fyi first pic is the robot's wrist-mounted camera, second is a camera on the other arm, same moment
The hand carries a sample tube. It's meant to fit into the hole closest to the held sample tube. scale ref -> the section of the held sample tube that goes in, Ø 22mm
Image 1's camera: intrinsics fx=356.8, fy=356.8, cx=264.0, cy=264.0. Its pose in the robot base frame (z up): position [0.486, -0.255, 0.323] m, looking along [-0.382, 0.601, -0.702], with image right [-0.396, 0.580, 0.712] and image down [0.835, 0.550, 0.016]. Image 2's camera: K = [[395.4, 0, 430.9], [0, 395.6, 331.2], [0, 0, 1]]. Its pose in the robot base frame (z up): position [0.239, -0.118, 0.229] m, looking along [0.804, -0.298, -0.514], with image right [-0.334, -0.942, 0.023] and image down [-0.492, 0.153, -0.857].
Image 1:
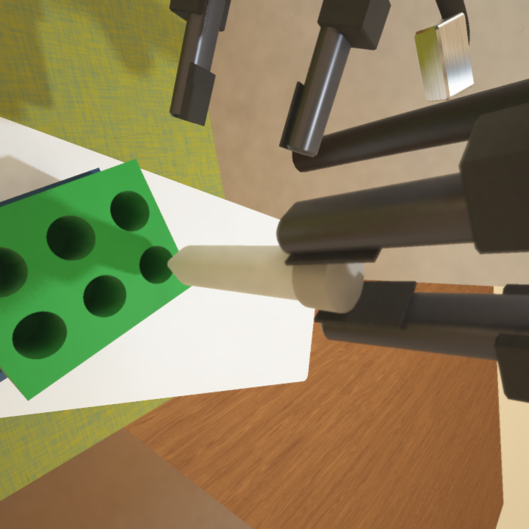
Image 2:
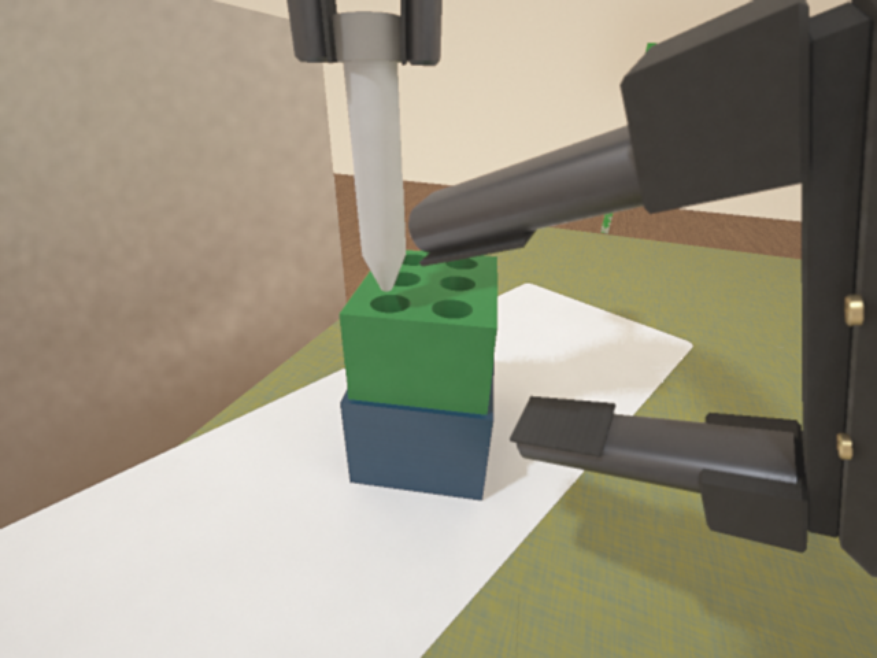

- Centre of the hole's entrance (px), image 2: [390, 303]
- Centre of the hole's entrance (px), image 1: [157, 264]
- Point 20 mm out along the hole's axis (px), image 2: [389, 269]
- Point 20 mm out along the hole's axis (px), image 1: [175, 265]
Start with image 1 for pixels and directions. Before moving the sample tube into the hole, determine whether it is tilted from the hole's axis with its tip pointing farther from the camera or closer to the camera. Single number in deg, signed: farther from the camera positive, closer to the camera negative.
-1
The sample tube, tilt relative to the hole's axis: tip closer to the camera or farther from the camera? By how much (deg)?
Closer, 1 deg
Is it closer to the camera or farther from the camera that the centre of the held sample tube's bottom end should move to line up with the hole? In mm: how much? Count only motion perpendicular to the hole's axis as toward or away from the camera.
Closer, 3.3 mm
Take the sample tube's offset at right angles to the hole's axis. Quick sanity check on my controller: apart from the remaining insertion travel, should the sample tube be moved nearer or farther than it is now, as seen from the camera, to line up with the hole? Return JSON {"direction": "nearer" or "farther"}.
{"direction": "nearer"}
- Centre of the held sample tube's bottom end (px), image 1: [171, 263]
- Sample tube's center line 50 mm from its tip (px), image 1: [228, 267]
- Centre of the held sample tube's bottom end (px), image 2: [386, 288]
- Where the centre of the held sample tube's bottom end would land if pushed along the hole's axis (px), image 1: [162, 263]
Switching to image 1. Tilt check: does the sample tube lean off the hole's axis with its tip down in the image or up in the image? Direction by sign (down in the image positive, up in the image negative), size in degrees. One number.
-1
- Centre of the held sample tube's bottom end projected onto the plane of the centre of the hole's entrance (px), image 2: [387, 305]
